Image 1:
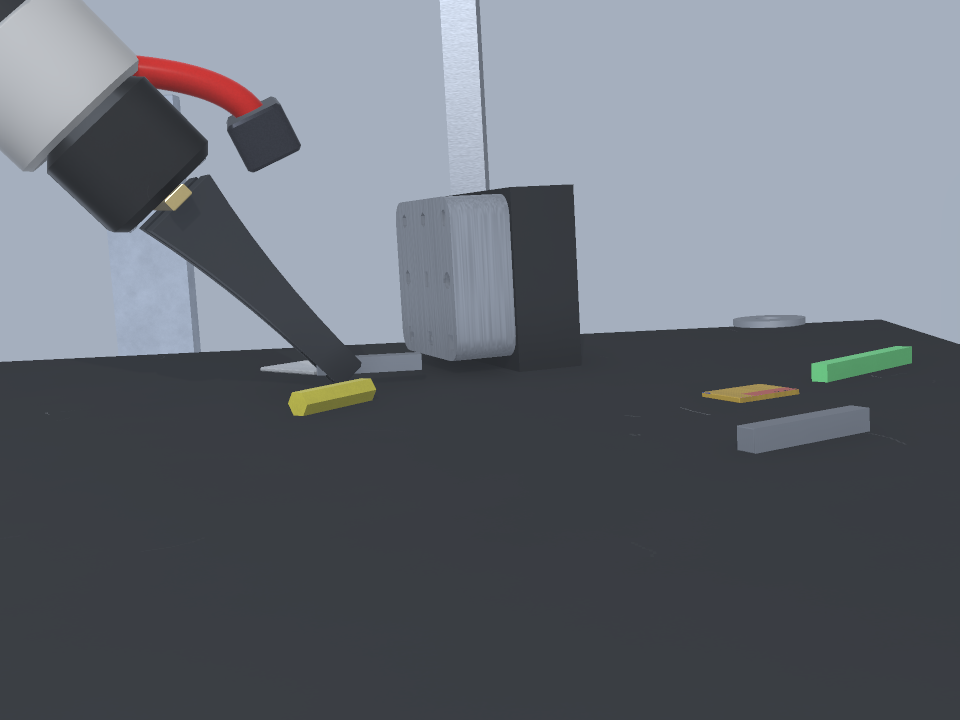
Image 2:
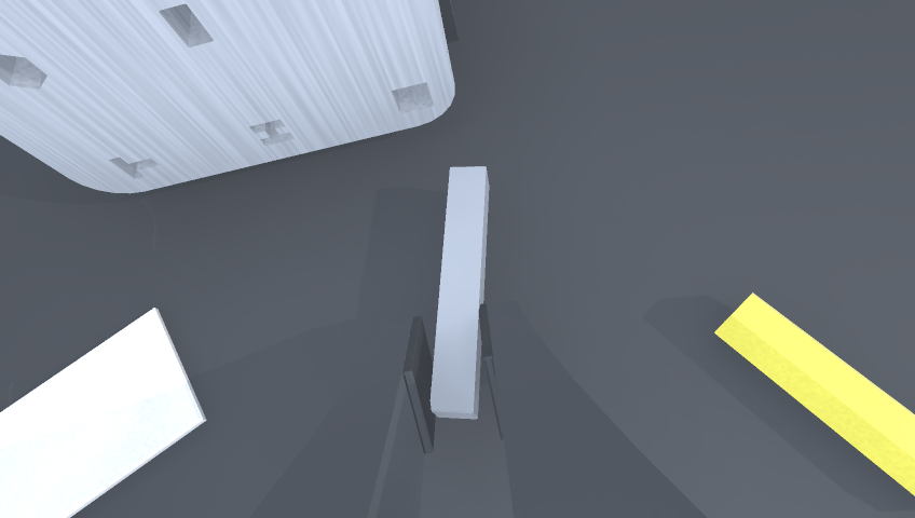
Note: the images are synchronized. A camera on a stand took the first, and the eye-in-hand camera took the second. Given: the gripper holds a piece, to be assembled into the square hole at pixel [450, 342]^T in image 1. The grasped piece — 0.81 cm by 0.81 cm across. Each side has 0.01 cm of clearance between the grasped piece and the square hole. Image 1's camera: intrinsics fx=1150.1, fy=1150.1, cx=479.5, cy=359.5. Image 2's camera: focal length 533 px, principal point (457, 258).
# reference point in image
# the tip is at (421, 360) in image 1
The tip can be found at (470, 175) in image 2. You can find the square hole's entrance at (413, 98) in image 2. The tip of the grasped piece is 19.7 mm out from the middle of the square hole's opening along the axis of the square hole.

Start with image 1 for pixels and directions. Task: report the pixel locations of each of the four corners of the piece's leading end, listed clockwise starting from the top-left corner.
(420, 351), (421, 354), (422, 369), (420, 367)
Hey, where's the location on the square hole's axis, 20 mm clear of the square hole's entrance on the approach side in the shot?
(414, 346)
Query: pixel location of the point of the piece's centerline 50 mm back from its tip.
(322, 366)
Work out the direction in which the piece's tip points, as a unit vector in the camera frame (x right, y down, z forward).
[0.99, -0.06, 0.13]
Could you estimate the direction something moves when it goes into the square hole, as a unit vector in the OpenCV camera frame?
[0.94, -0.09, 0.34]
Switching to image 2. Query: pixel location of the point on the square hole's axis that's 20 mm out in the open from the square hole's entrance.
(424, 169)
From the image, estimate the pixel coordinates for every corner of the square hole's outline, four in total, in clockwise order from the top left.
(391, 90), (426, 82), (434, 106), (400, 114)
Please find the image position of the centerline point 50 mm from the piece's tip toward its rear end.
(455, 398)
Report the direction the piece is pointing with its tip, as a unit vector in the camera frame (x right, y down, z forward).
[0.07, -0.91, 0.40]
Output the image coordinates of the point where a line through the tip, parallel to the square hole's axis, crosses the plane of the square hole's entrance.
(457, 108)
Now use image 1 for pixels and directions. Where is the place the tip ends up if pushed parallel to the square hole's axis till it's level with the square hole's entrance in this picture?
(457, 357)
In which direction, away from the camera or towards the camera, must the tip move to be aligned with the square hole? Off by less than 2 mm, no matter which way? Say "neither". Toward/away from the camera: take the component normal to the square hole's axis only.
Away
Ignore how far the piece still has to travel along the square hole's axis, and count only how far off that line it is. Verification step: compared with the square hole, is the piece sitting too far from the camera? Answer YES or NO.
NO
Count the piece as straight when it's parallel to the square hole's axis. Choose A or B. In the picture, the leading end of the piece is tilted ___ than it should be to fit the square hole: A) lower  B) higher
A
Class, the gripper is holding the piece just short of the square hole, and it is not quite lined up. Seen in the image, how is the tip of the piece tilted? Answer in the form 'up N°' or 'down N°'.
down 2.3°
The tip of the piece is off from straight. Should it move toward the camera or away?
away
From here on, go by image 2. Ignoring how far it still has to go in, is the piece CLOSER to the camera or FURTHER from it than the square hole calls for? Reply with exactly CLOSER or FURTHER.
FURTHER
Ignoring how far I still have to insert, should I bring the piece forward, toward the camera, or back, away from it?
I should bring it forward.
